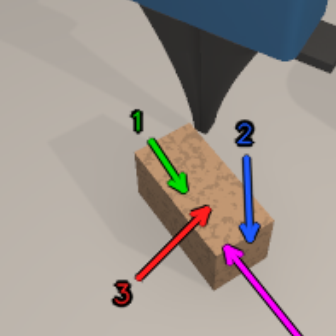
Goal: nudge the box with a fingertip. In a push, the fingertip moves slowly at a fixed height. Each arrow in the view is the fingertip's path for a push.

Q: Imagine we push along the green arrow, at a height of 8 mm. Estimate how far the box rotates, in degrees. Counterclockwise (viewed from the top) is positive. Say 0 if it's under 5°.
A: 0
